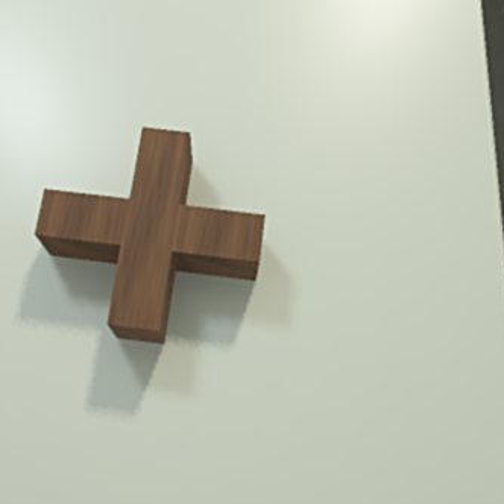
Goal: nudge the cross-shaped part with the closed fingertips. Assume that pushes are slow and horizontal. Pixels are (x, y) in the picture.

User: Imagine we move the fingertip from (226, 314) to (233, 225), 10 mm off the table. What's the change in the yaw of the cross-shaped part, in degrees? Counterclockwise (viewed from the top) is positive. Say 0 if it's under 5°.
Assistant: 28
